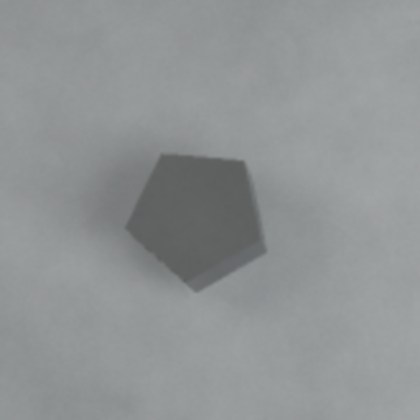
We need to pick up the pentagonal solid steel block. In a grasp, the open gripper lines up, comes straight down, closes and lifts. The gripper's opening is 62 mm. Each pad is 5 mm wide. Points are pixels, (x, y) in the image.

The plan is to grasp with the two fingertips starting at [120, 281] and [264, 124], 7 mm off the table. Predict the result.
It's held firmly, and lifts cleanly.
